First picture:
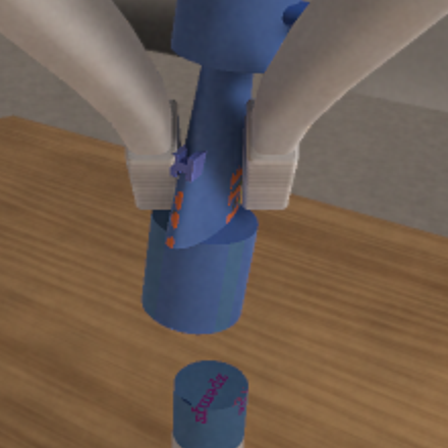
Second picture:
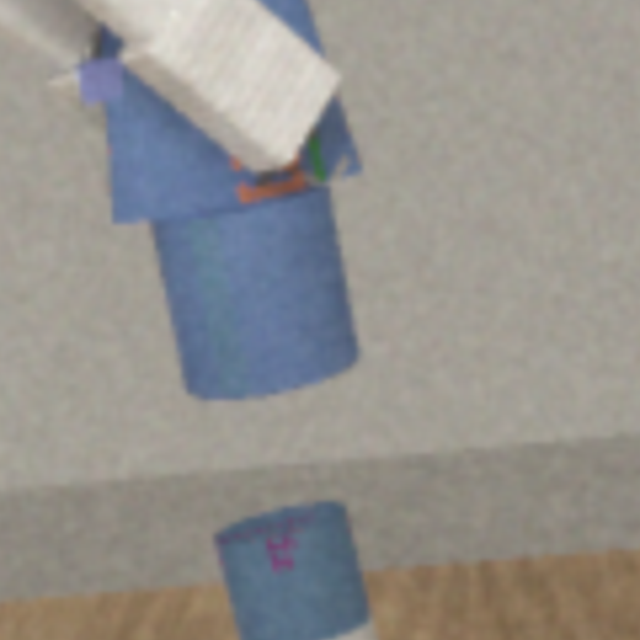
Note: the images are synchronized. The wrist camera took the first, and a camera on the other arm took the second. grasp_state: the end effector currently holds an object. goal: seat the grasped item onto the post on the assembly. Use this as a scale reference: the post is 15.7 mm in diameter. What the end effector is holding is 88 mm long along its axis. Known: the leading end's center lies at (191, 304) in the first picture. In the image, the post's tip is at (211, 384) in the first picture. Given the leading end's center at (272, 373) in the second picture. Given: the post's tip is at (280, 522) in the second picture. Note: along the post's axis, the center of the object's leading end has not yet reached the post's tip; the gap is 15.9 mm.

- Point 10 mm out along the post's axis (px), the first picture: (213, 346)
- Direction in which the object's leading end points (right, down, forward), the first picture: [-0.14, 0.86, 0.50]
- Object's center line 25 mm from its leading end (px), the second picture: (230, 159)
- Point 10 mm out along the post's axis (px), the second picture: (259, 439)
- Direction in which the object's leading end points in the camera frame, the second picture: [0.19, 0.91, 0.36]
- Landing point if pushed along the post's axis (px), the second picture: (304, 504)
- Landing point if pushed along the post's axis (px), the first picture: (189, 364)
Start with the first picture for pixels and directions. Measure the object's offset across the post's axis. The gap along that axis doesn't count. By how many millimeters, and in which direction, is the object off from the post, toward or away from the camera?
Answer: 6.0 mm away from the camera
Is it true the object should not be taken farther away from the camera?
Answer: Yes
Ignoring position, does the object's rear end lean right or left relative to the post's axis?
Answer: Right
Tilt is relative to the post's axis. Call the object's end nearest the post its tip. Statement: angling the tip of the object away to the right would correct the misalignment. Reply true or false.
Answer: true
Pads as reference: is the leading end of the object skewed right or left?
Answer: Left
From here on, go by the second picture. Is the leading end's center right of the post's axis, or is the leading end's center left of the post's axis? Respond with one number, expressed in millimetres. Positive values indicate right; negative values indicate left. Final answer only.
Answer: 3.2
